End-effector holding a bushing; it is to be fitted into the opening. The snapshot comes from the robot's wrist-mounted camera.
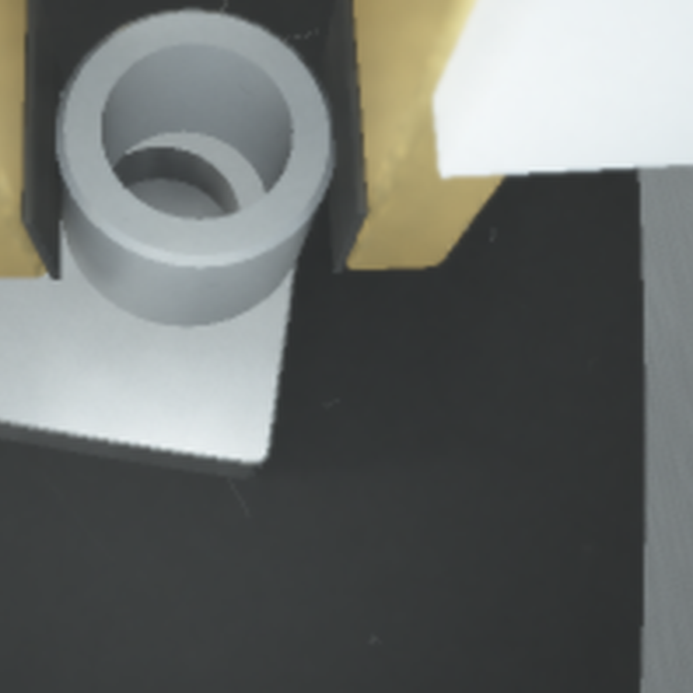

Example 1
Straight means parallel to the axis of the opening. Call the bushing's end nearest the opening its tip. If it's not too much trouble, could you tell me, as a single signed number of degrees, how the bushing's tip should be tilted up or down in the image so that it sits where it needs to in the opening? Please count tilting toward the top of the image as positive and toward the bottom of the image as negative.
+3.0°
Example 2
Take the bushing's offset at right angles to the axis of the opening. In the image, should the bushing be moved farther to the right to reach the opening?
No
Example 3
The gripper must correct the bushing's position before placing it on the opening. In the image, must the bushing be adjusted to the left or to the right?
To the left
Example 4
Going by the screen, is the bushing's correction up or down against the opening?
The correction is up on the screen.
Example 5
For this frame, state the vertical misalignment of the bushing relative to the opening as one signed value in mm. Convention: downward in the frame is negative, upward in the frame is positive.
-24 mm
